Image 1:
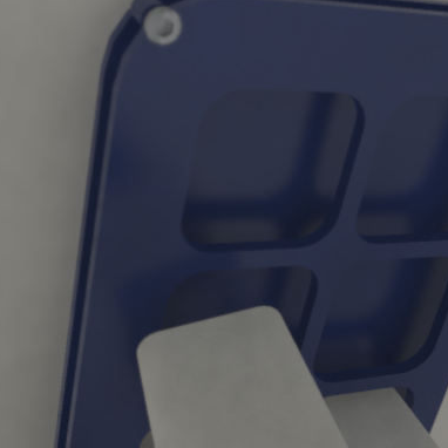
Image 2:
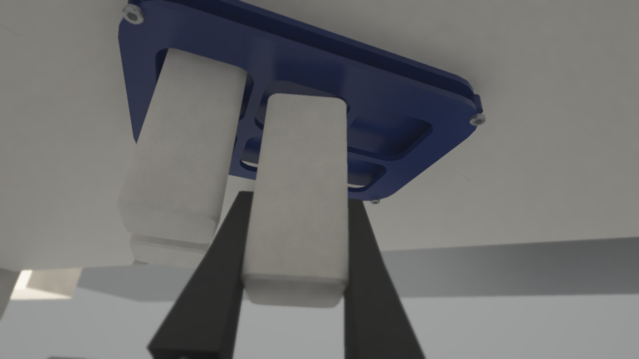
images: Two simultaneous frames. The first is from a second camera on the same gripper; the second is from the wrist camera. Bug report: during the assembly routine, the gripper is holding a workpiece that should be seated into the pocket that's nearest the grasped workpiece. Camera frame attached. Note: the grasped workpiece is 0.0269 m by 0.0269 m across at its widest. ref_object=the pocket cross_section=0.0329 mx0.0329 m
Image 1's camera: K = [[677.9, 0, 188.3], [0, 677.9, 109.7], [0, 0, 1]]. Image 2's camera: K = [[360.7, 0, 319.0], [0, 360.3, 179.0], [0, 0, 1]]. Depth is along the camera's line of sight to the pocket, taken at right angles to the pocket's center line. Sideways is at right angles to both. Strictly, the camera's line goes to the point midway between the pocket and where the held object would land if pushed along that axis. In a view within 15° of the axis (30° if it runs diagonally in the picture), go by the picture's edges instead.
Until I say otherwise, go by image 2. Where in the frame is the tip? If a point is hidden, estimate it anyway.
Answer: (306, 121)
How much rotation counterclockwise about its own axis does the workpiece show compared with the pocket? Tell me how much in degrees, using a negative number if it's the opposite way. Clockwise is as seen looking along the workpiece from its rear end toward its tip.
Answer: +16
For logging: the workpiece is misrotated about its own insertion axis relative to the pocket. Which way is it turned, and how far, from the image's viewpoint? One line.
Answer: counterclockwise 16 degrees
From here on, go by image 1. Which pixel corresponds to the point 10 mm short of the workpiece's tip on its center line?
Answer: (228, 412)
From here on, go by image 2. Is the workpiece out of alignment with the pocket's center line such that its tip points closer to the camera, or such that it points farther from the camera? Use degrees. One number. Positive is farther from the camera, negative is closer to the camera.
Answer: +5
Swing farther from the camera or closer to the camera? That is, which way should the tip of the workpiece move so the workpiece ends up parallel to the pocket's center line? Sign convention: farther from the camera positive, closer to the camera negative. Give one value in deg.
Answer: -5
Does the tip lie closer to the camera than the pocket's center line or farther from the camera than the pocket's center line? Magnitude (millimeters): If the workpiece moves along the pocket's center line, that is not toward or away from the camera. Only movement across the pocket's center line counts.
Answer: 7.7 mm closer
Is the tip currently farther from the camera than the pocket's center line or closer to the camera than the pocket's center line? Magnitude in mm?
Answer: 7.7 mm closer
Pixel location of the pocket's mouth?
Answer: (300, 115)
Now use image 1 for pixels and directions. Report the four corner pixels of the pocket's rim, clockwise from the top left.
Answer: (171, 273), (325, 263), (290, 388), (146, 408)
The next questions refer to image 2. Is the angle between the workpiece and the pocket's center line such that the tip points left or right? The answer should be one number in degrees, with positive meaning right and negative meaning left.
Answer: 0
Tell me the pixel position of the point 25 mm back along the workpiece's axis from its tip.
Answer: (302, 178)
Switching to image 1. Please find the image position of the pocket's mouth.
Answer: (235, 335)
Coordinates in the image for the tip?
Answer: (213, 369)
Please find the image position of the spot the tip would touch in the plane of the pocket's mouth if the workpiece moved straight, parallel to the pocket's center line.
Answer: (198, 339)
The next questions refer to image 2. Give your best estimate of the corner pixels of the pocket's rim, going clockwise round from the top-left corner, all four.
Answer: (269, 75), (356, 101), (324, 146), (251, 128)
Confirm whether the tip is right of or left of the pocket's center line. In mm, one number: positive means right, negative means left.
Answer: +2.3
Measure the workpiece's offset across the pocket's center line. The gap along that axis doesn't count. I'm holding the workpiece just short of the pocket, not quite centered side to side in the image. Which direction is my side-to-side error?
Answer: Rightward.
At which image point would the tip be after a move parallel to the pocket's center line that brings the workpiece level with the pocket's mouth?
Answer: (307, 103)
